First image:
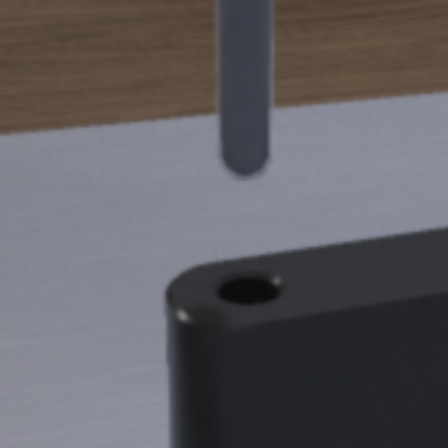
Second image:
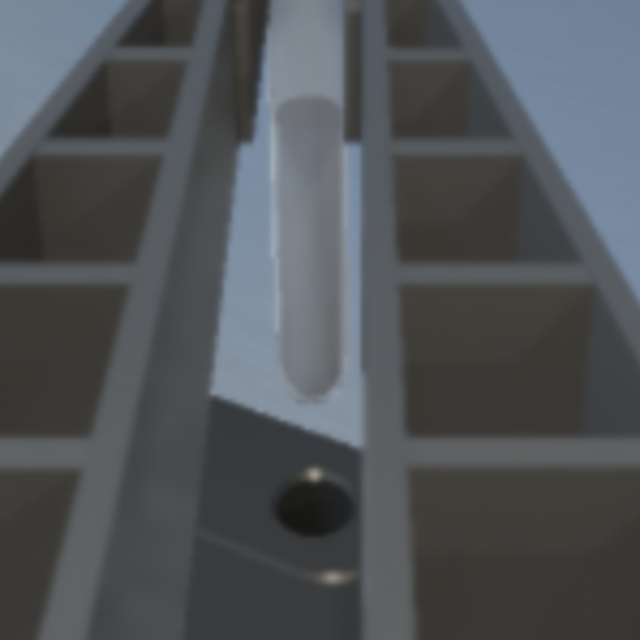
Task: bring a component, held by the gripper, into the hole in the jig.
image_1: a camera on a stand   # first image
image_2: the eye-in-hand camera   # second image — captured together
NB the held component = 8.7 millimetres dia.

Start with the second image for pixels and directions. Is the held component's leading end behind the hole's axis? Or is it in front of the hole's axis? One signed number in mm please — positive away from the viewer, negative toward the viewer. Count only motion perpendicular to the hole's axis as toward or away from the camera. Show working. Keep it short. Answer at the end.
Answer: The second image: bottom at [312, 394], hole at [314, 502]
The first image: bottom at [245, 177], hole at [248, 287]
Let g be the gap along the axis, d the offset away from the second image's camera, and s the offset to the right in the second image
s ≈ -0.1 mm
In the second image it looks 12.8 mm out along the axis: 0.69 g + 0.72 d = 12.8
In the first image it looks 17.2 mm out along the axis: 0.88 g - 0.34 d - 0.34 s = 17.2
Solving: g = 19.2 mm, d = -0.7 mm
Final answer: -0.7

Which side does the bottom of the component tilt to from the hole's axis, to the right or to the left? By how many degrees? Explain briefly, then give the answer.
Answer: Bottom at [312, 394]
50 mm back along its center line: [307, 43]
If it were straight, that would be at [307, 43]
The difference has a component of 0.0 px to the left
At about 9.09 px/mm, that's 0.0 / 9.09 = 0.0 mm
Its top leans asin(0.0 / 50) = 0° that way
Final answer: 0°

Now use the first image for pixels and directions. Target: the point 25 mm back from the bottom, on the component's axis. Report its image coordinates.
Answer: [244, 28]

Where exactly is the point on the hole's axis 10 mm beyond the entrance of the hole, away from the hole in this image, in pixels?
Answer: [248, 232]

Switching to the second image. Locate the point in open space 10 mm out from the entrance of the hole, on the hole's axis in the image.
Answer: [314, 445]

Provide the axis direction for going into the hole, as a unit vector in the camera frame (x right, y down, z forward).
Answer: [-0.01, 0.90, 0.43]

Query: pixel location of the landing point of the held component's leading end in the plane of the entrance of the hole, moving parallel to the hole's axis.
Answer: [314, 507]

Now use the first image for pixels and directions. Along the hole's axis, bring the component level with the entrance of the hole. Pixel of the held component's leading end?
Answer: [245, 285]

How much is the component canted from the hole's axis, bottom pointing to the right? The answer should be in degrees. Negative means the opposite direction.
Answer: 0

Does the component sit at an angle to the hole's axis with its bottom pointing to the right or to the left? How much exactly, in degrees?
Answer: 0°
